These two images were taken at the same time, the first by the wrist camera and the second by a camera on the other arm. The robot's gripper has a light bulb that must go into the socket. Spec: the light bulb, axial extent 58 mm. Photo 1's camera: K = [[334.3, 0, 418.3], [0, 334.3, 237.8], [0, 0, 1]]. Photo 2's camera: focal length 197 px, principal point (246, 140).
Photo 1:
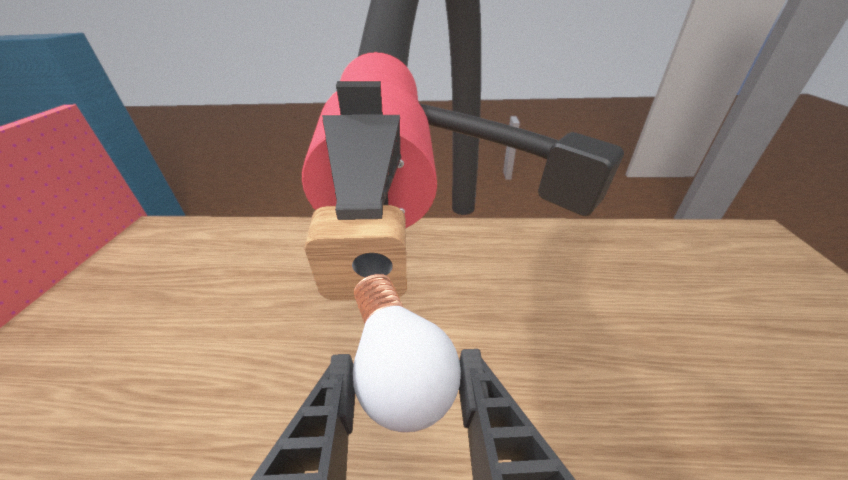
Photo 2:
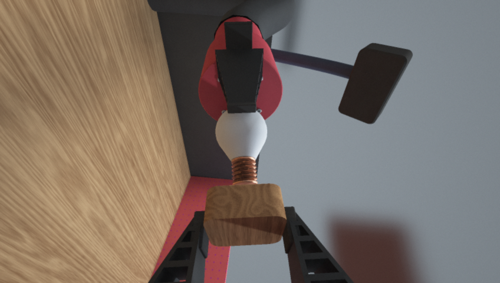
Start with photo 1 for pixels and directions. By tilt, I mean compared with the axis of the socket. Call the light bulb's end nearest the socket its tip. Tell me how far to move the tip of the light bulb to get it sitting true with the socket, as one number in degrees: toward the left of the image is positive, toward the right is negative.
-21°

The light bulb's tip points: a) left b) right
a

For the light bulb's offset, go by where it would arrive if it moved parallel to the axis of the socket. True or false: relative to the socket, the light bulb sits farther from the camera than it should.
True

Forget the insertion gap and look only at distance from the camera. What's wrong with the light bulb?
Too far from the camera.
